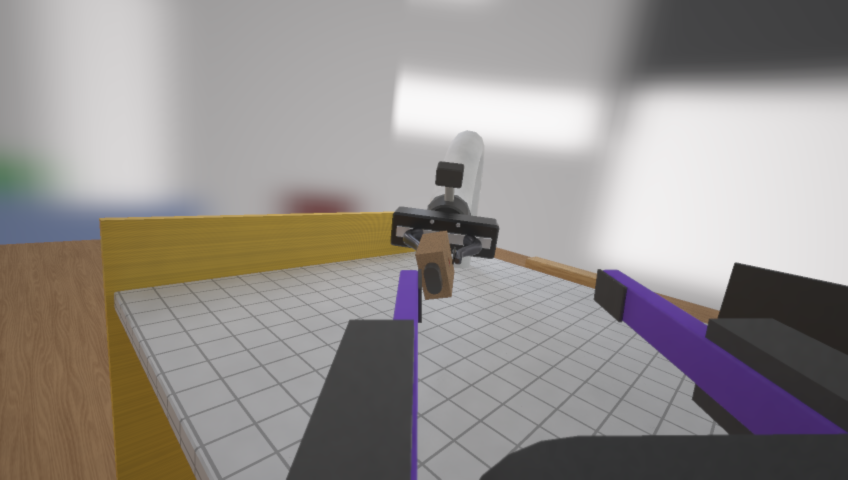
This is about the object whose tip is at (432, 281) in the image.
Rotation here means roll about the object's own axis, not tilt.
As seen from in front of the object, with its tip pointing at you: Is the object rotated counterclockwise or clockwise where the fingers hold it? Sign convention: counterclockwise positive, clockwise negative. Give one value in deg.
16.8
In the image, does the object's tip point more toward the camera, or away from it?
Toward
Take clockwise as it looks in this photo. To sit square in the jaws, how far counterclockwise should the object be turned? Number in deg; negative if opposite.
-16.8
